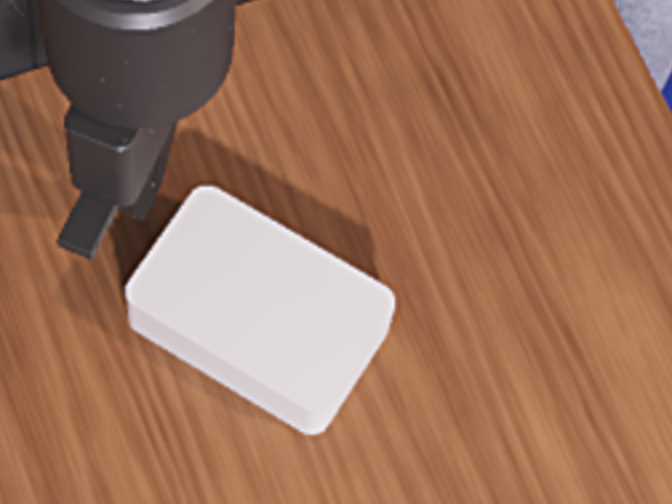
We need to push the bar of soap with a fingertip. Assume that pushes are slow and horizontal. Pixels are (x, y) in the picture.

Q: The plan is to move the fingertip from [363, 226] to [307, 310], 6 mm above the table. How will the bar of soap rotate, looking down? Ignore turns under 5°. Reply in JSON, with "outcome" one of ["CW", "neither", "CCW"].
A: {"outcome": "CW"}
